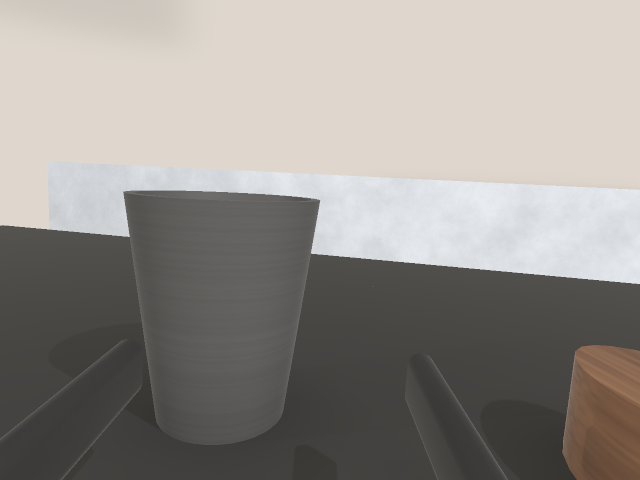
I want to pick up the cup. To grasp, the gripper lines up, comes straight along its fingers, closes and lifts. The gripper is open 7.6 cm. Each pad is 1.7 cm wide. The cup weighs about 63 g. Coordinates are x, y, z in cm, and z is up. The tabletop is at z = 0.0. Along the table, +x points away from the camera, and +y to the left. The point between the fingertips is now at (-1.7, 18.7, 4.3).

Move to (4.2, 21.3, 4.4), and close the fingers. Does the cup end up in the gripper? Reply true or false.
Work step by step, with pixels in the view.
Open fingertips: (138, 301) and (317, 310)
Their height above the table: 4.4 cm
Way in: clear.
The fingers overlap it by 3.7 cm from their tips.
Width at the pads: 6.2 cm
Once gripped, the pads press on it about 5° from head-on.
Weight: about 63 g
Center of mass: (223, 310)
The pads can hold that.
Answer: true
